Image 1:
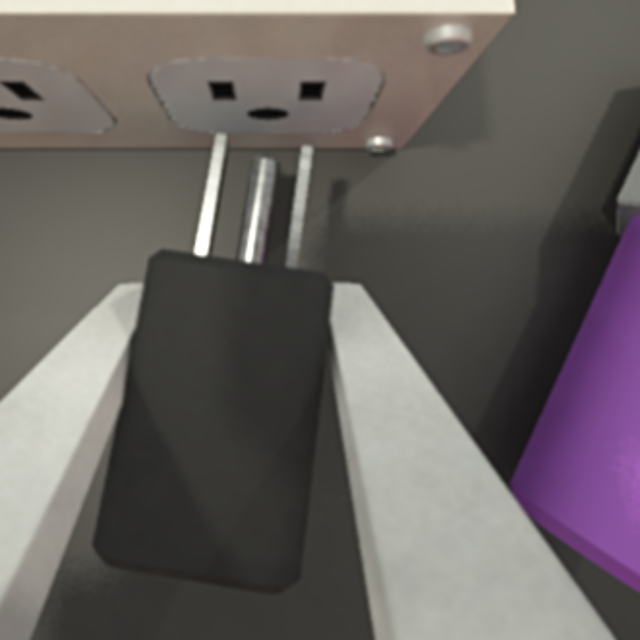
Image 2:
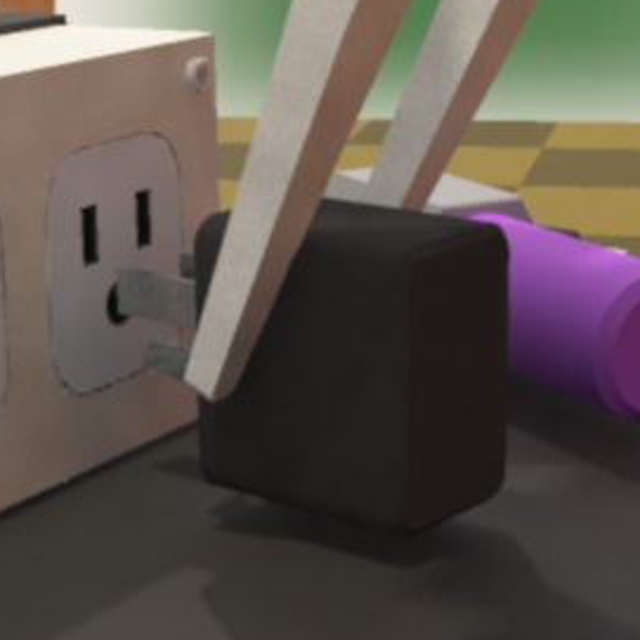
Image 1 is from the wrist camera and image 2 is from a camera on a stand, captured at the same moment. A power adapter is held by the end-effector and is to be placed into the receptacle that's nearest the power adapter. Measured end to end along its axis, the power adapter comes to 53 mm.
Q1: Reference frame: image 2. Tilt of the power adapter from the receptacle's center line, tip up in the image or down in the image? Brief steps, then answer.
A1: Tip at (152, 316)
50 mm back along its center line: (440, 377)
If it were straight, that would be at (470, 360)
The difference has a component of 20.0 px down in the image
At about 7.88 px/mm, that's 20.0 / 7.88 = 2.5 mm
Its rear end leans asin(2.5 / 50) = 3° that way, so its tip points up in the image
Answer: Up
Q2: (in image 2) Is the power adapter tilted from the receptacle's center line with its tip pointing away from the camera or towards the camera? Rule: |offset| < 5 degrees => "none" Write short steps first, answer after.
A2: If it were straight, the power adapter would be seen about 55° from end-on
It's seen about 48° from end-on
Its rear end leans 55 - 48 = 7° towards the camera, so its tip points away from the camera
Answer: Away
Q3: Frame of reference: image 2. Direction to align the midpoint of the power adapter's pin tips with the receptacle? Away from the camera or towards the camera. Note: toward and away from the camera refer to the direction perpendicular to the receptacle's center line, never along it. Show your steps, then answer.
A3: Image 2: tip at (152, 316), receptacle at (118, 262)
Image 1: tip at (265, 150), receptacle at (267, 102)
Let g be the gap along the axis, d the offset away from image 2's camera, and s the offset downward in image 2
s ≈ 6.9 mm
In image 2 it looks 5.6 mm out along the axis: 0.81 g + 0.58 d - 0.01 s = 5.6
In image 1 it looks -0.3 mm across the axis (right is positive): 0.96 d - 0.27 s = -0.3
Solving: g = 5.8 mm, d = 1.6 mm
Answer: Towards
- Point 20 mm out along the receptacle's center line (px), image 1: (267, 236)
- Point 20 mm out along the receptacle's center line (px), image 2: (236, 277)
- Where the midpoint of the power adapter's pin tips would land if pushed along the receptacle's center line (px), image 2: (119, 311)
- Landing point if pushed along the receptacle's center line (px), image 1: (265, 116)
